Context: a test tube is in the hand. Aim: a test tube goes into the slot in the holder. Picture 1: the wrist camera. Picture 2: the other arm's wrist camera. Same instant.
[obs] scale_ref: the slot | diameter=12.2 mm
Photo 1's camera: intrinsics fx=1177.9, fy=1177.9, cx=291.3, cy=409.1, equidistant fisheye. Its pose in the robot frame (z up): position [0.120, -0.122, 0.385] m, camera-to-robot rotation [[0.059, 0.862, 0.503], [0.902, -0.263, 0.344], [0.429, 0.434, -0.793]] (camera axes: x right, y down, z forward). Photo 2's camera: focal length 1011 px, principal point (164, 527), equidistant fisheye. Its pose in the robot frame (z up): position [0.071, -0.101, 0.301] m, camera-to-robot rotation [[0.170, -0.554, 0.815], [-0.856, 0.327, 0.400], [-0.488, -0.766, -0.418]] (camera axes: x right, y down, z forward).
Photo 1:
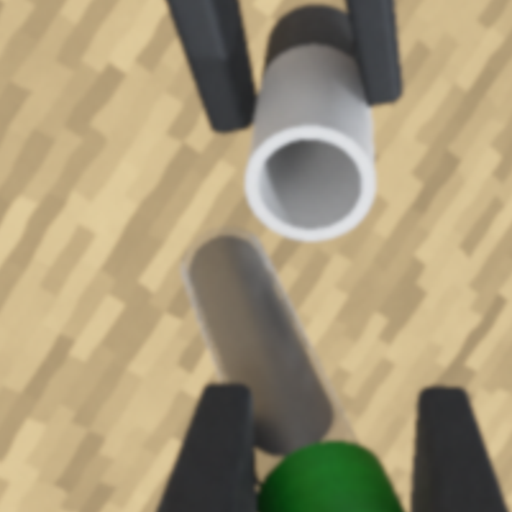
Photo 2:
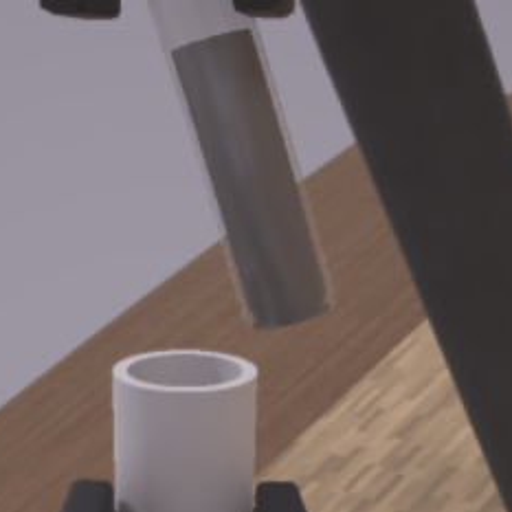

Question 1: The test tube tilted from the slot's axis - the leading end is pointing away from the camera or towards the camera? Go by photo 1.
Away
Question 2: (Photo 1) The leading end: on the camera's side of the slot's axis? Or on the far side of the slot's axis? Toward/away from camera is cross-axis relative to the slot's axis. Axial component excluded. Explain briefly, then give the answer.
Photo 1: leading end at (221, 260), slot at (310, 185)
Photo 2: leading end at (291, 315), slot at (185, 369)
Let g be the gap along the axis, d the offset away from photo 1's camera, and s the offset to the right in photo 1
s ≈ -9.2 mm
In photo 1 it looks 9.3 mm out along the axis: 0.47 g + 0.88 d + 0.06 s = 9.3
In photo 2 it looks 6.0 mm out along the axis: 0.96 g + 0.27 d + 0.09 s = 6.0
Solving: g = 4.7 mm, d = 8.7 mm
So: Far side
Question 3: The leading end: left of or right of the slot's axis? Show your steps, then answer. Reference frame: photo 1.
Leading end at (221, 260), slot at (310, 185)
Gap along the axis ≈ 4.6 mm
Pushed straight in, it lands at (225, 240)
Its miss has a component of 78.1 px left
Scale that way ≈ 8.52 px/mm
Offset = 78.1 / 8.52 = 9.2 mm
So: Left
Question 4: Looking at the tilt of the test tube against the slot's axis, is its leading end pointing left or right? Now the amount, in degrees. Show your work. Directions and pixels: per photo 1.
Leading end at (221, 260)
30 mm back along its center line: (288, 417)
If it were straight, that would be at (195, 426)
The difference has a component of 92.0 px right
At about 10.42 px/mm, that's 92.0 / 10.42 = 8.8 mm
Its rear end leans asin(8.8 / 30) = 17° that way, so its leading end points left
So: 17° left
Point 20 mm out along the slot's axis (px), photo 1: (305, 277)
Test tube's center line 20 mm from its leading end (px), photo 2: (240, 137)
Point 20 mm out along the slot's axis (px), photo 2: (185, 177)
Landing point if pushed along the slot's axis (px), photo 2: (290, 357)
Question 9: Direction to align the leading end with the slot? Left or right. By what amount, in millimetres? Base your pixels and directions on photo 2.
11.2 mm left
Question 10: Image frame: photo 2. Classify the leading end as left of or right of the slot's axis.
Right
